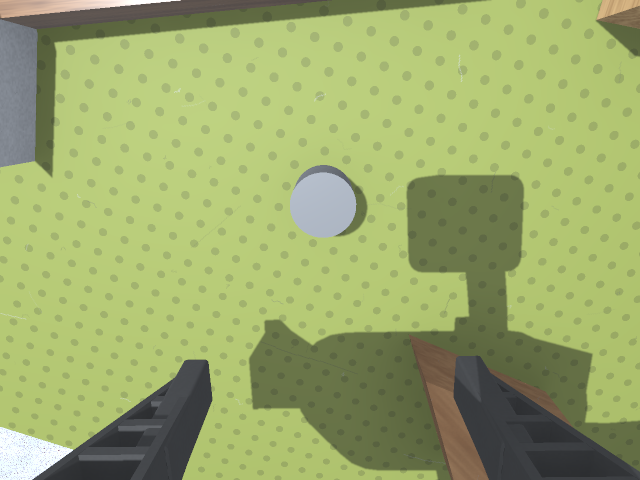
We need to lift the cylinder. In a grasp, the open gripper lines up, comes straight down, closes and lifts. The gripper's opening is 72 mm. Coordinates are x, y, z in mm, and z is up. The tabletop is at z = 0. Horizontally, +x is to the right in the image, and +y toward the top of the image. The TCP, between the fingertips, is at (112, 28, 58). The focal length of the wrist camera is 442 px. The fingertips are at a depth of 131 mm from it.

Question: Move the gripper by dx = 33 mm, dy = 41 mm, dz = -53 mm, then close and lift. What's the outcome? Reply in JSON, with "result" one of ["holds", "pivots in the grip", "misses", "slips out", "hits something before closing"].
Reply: {"result": "hits something before closing"}

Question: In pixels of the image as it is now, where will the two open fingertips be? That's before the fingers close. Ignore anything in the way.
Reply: (323, 207) and (512, 203)

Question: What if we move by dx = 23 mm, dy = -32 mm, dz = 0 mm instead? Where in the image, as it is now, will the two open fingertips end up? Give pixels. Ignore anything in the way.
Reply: (289, 468) and (518, 466)

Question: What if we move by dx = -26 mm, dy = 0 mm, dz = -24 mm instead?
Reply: (154, 339) and (359, 335)

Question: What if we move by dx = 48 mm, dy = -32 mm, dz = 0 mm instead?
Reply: (367, 469) and (597, 467)

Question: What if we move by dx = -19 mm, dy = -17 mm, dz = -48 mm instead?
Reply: (197, 346) and (371, 343)

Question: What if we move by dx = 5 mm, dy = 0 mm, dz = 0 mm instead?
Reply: (226, 380) and (470, 377)

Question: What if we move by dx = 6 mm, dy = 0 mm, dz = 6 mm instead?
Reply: (225, 393) and (481, 390)

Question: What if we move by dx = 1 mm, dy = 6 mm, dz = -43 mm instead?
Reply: (239, 300) and (426, 297)
